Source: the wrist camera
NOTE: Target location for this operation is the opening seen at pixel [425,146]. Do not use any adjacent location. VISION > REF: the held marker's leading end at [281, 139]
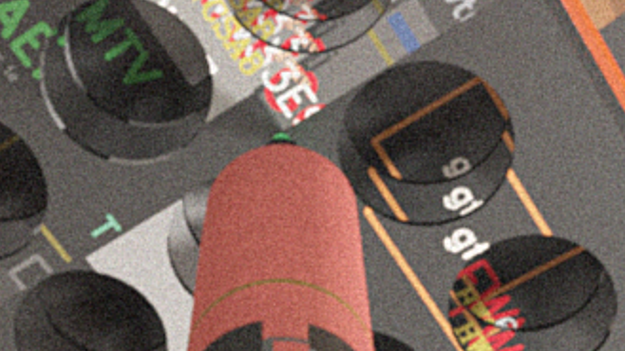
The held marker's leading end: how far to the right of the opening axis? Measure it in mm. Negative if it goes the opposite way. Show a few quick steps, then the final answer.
Leading end at [281, 139], opening at [425, 146]
Gap along the axis ≈ 1.1 mm
Pushed straight in, it lands at [282, 136]
Its miss has a component of 143.1 px to the left
Scale that way ≈ 7.6 px/mm
Offset = 143.1 / 7.6 = 18.8 mm
Answer: -18.8

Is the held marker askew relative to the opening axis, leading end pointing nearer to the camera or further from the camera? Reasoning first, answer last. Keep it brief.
If it were straight, the held marker would be seen about 22° from end-on
It's seen about 19° from end-on
Its tail end leans 22 - 19 = 3° nearer to the camera, so its leading end points further from the camera
Answer: further

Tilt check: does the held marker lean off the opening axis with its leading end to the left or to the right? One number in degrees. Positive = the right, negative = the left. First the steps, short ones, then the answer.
Leading end at [281, 139]
50 mm back along its center line: [280, 307]
If it were straight, that would be at [234, 321]
The difference has a component of 44.1 px to the right
At about 10.02 px/mm, that's 44.1 / 10.02 = 4.4 mm
Its tail end leans asin(4.4 / 50) = 5° that way, so its leading end points to the left
Answer: -5

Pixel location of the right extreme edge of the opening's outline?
[513, 157]

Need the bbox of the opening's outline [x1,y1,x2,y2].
[337, 61, 514, 226]

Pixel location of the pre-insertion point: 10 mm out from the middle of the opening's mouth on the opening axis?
[425, 175]

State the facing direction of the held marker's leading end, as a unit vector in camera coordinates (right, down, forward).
[0.02, -0.48, 0.88]

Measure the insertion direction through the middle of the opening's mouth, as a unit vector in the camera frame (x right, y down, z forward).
[0.12, -0.51, 0.86]

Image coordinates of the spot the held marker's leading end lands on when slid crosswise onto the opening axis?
[425, 149]

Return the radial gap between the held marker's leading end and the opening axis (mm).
18.9
